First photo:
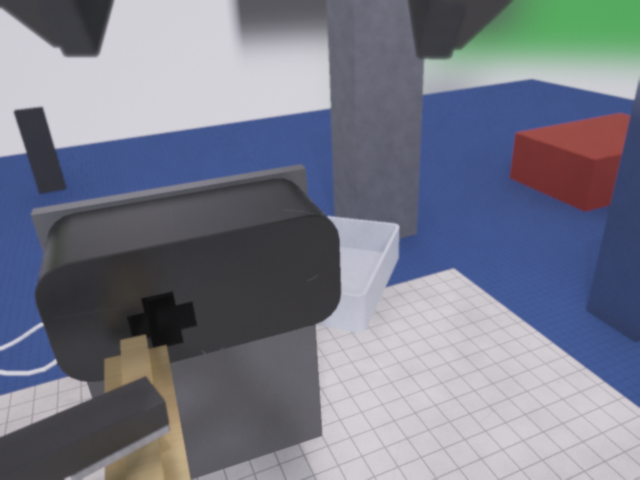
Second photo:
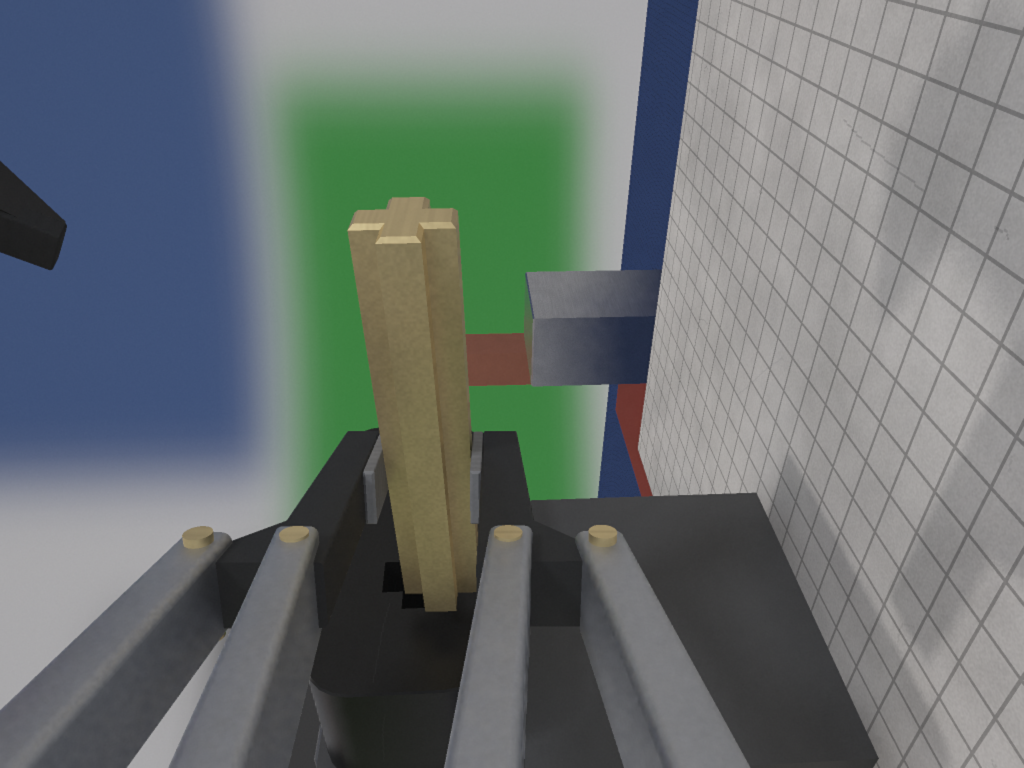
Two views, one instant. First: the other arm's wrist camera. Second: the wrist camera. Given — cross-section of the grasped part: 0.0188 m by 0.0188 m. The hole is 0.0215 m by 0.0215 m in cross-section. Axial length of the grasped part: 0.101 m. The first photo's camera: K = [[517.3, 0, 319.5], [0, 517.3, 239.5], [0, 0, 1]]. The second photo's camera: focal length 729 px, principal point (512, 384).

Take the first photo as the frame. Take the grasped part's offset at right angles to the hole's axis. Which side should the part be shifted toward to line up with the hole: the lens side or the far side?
the lens side

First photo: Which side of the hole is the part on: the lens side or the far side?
the far side

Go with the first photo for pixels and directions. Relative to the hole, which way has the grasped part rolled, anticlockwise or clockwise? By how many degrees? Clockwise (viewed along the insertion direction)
clockwise, 2.5 degrees

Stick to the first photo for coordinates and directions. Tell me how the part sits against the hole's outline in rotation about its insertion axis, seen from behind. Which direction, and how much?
Clockwise, 2.5 degrees

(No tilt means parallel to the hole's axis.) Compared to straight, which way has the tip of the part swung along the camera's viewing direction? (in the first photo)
Away from the camera

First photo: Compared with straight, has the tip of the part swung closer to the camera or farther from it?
farther

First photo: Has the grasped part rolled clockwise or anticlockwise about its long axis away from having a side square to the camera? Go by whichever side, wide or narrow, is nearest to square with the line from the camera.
anticlockwise
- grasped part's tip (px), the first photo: (137, 360)
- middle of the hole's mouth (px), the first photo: (163, 321)
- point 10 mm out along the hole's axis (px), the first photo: (166, 338)
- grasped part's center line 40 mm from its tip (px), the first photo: (146, 451)
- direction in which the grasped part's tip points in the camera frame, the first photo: [-0.35, -0.39, 0.85]
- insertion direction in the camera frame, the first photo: [-0.35, -0.42, 0.84]
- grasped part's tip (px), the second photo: (443, 582)
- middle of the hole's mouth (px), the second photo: (422, 575)
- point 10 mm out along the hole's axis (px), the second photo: (420, 551)
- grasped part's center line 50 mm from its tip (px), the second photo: (427, 435)
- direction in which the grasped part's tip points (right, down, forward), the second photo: [0.01, 0.81, 0.59]
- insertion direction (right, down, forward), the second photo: [-0.01, 0.81, 0.59]
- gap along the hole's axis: 9.0 mm
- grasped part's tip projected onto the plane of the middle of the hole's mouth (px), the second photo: (444, 604)
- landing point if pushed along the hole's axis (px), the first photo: (136, 343)
